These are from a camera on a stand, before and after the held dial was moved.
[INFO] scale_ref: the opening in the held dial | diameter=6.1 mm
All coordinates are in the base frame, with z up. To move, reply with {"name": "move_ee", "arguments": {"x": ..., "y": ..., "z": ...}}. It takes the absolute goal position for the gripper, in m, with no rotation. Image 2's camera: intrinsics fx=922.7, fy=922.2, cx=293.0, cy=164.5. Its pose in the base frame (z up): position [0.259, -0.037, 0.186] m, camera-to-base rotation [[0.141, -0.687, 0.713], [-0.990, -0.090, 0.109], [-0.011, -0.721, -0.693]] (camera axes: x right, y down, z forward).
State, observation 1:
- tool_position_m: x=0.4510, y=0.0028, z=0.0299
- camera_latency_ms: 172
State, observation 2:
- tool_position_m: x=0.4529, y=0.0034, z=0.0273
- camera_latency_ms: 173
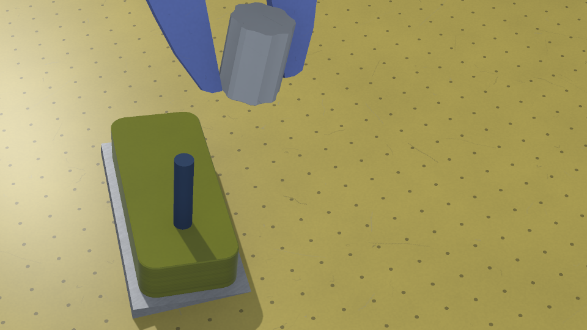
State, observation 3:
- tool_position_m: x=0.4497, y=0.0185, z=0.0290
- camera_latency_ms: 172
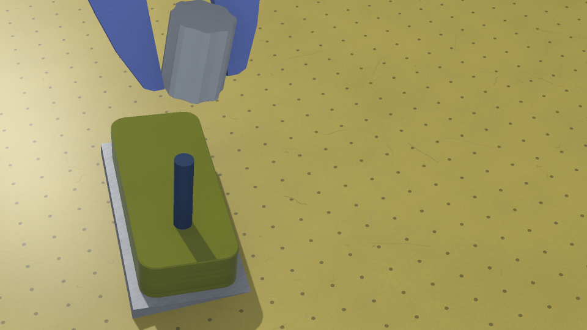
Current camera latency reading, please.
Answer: 172 ms
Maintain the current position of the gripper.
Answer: {"name": "move_ee", "arguments": {"x": 0.4497, "y": 0.0185, "z": 0.0290}}
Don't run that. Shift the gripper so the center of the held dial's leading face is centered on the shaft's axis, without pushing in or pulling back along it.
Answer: {"name": "move_ee", "arguments": {"x": 0.4490, "y": 0.0199, "z": 0.0292}}
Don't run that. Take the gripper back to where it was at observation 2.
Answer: {"name": "move_ee", "arguments": {"x": 0.4529, "y": 0.0034, "z": 0.0273}}
